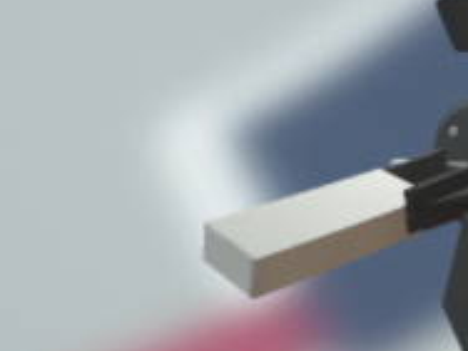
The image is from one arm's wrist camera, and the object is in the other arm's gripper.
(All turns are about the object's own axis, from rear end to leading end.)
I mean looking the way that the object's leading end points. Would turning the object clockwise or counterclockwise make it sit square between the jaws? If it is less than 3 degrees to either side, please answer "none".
clockwise
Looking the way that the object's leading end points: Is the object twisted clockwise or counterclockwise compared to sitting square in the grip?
counterclockwise
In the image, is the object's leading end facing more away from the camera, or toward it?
toward
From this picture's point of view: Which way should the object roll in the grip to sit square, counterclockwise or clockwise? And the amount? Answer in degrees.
counterclockwise, 19 degrees
